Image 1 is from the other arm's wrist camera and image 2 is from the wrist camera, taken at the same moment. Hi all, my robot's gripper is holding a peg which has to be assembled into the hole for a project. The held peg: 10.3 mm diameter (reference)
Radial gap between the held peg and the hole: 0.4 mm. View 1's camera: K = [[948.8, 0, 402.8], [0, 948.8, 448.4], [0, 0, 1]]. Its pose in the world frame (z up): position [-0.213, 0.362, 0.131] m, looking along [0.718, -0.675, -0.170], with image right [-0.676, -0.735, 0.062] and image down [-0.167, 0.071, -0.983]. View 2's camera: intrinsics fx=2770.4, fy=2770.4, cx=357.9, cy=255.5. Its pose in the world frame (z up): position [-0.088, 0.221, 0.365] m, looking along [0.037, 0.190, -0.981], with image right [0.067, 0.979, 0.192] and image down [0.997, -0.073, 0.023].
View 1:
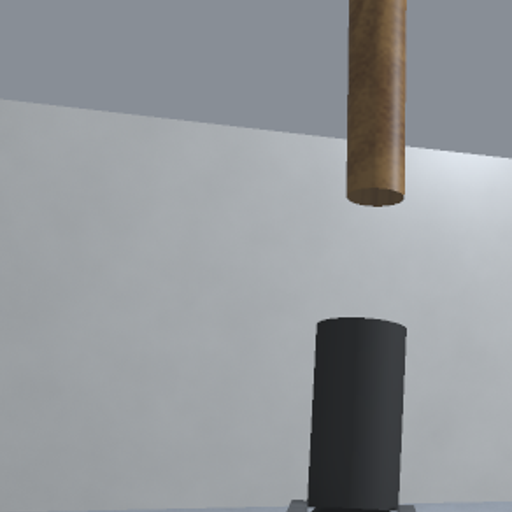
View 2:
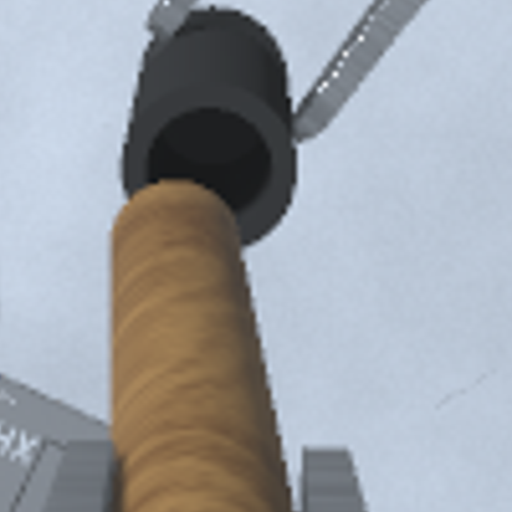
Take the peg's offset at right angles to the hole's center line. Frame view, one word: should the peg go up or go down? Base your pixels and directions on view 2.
up
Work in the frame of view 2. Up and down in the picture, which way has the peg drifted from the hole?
Down
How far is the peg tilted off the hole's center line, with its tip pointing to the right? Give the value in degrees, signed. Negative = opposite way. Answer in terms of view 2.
-3
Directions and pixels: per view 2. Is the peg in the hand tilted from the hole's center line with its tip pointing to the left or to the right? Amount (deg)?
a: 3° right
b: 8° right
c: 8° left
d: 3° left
d
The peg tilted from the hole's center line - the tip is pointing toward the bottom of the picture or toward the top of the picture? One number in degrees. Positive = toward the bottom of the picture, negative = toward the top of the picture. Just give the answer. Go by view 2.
0
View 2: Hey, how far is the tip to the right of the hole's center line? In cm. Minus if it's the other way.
-0.25
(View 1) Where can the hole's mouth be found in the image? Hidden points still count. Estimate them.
(361, 327)
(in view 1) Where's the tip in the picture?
(375, 197)
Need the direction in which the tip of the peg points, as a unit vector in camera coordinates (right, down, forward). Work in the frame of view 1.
[-0.01, 1.00, -0.06]
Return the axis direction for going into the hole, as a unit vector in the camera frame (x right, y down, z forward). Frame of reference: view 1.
[-0.04, 1.00, -0.08]
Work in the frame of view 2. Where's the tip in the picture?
(174, 244)
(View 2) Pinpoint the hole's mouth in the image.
(209, 170)
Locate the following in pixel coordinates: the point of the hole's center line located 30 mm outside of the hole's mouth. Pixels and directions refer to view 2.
(205, 247)
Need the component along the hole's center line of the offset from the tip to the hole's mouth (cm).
2.40 cm
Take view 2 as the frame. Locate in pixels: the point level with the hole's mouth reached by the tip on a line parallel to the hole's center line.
(180, 182)
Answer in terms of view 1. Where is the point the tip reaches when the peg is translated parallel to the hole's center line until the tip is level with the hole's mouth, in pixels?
(369, 330)
